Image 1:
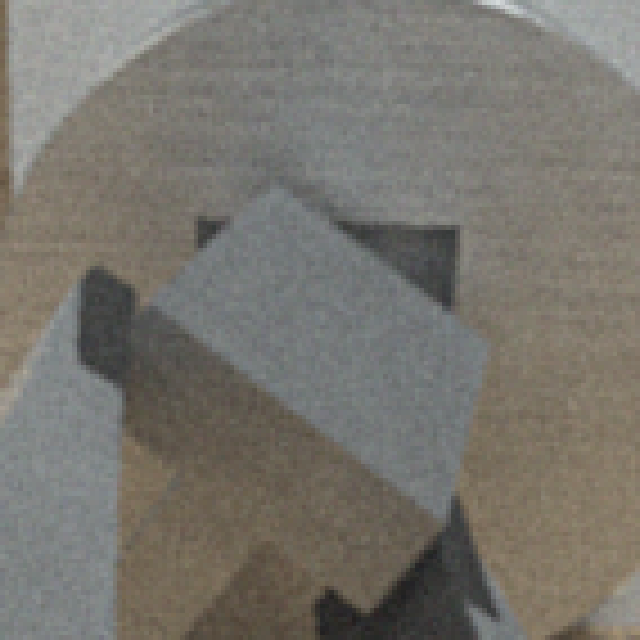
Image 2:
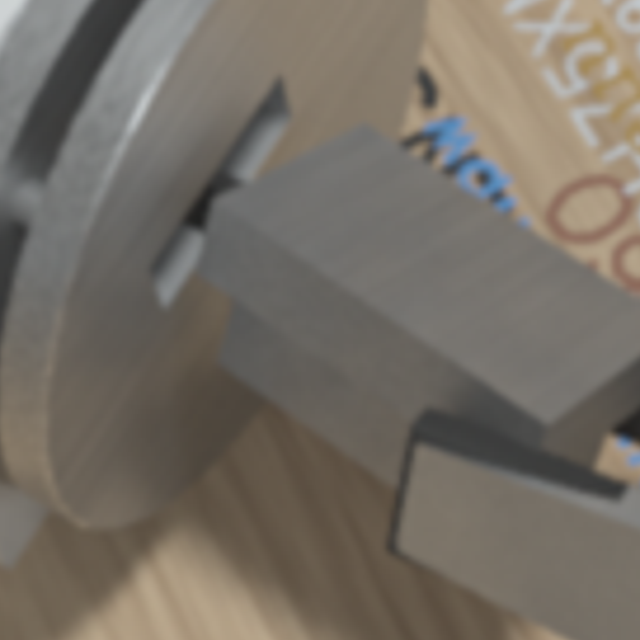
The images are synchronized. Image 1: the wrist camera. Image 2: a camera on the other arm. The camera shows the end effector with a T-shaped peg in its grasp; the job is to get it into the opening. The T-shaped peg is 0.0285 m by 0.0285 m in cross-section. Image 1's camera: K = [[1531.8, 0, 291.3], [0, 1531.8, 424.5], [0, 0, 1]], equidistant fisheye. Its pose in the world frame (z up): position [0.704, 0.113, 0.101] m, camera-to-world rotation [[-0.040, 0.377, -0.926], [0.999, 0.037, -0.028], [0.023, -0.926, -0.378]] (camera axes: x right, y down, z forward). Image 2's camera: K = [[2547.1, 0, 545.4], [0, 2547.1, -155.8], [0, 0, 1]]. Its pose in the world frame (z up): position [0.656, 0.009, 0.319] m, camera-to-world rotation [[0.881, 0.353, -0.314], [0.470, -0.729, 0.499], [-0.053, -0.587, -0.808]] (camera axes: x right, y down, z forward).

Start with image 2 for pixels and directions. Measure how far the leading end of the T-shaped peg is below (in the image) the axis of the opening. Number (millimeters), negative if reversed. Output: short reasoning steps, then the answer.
Tip at (264, 256), opening at (235, 225)
Gap along the axis ≈ 5.3 mm
Pushed straight in, it lands at (227, 238)
Its miss has a component of 15.0 px toward the bottom of the picture
Scale that way ≈ 8.42 px/mm
Offset = 15.0 / 8.42 = 1.8 mm
Answer: +1.8
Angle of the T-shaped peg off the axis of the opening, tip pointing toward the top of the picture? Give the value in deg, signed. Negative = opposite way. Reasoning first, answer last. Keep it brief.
Tip at (264, 256)
30 mm back along its center line: (459, 389)
If it were straight, that would be at (482, 360)
The difference has a component of 35.8 px toward the bottom of the picture
At about 8.81 px/mm, that's 35.8 / 8.81 = 4.1 mm
Its back end leans asin(4.1 / 30) = 8° that way, so its tip points toward the top of the picture
Answer: +8
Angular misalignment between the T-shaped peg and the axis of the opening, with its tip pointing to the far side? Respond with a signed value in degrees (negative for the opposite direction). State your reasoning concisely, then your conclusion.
If it were straight, the T-shaped peg would be seen about 70° from end-on
It's seen about 65° from end-on
Its back end leans 70 - 65 = 5° to the near side, so its tip points to the far side
Answer: +5
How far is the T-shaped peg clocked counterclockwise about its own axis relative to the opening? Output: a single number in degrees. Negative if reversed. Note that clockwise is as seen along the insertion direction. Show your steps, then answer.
Across its tip, its midline runs from (237, 349) to (292, 159)
Matched to the opening, that would run from (283, 309) to (244, 198)
So it's rolled about 34° clockwise
Answer: -34
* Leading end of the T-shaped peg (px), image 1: (305, 362)
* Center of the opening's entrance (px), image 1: (323, 345)
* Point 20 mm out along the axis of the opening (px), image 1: (319, 411)
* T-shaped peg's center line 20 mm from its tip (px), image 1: (267, 425)
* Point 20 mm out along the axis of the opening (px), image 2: (377, 293)
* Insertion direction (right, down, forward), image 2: [-0.88, -0.35, 0.31]
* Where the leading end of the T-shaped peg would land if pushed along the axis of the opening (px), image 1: (306, 346)
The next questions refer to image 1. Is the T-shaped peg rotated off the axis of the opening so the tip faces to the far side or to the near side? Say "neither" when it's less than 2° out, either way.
neither
